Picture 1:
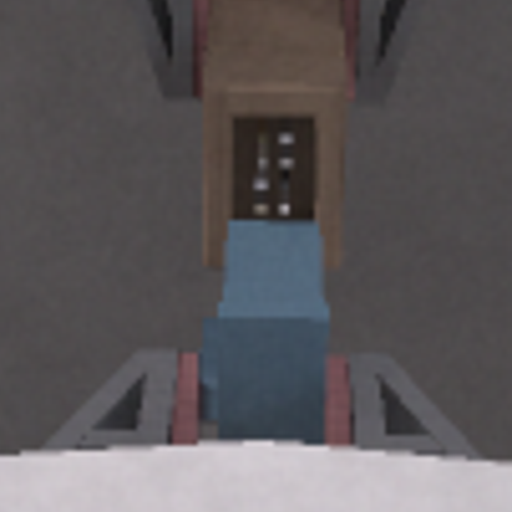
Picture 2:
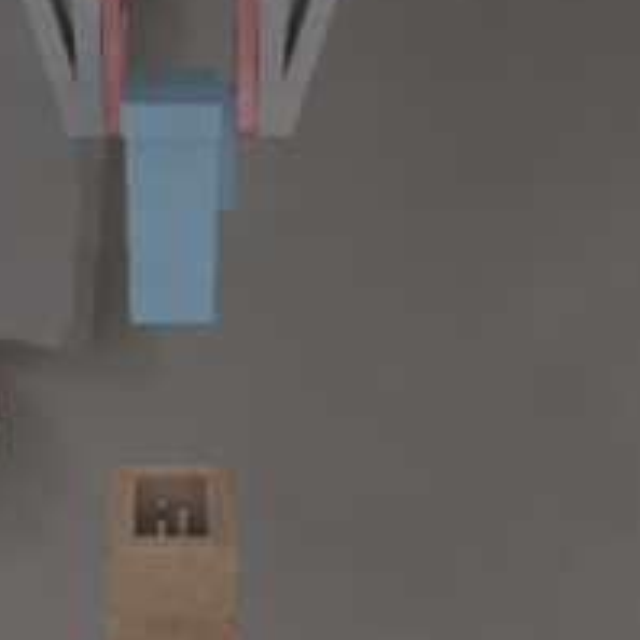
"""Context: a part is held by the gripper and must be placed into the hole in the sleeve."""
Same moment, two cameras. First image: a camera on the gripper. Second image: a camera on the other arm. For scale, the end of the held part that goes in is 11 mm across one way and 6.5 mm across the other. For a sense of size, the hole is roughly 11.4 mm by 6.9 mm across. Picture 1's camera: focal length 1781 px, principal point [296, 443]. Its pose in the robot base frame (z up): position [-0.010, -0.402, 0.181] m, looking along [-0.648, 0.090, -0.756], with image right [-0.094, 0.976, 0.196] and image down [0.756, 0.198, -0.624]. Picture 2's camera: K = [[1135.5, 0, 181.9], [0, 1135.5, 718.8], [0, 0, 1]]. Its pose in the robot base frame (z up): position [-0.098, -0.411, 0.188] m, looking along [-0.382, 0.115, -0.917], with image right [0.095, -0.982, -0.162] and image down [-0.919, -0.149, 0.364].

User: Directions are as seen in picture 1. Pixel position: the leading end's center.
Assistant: [272, 289]

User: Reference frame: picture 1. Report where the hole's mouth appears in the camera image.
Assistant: [273, 181]

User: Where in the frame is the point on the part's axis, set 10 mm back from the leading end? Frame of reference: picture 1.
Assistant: [272, 358]

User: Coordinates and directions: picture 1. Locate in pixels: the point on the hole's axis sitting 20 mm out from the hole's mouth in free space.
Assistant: [272, 297]

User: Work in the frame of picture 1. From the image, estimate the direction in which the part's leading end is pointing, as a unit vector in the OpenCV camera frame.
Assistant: [-0.01, -0.54, 0.84]

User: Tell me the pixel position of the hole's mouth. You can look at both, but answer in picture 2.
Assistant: [172, 504]

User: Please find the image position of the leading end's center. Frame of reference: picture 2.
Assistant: [171, 302]

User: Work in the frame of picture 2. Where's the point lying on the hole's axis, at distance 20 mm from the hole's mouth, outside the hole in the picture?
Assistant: [171, 286]

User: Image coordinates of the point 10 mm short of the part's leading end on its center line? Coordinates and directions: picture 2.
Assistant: [171, 171]

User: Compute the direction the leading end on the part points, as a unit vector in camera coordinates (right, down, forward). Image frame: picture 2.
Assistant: [0.00, 0.77, 0.64]

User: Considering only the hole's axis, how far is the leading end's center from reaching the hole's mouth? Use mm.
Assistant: 18.7 mm

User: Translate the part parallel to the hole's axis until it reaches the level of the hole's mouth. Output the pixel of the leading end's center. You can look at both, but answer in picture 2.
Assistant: [172, 504]

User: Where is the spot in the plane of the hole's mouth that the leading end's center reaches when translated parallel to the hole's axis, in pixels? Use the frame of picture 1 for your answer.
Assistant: [273, 181]

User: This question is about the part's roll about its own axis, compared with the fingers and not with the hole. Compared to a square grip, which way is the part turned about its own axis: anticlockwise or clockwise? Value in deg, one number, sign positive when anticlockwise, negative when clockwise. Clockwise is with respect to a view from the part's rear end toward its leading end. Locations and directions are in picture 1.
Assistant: 0.0
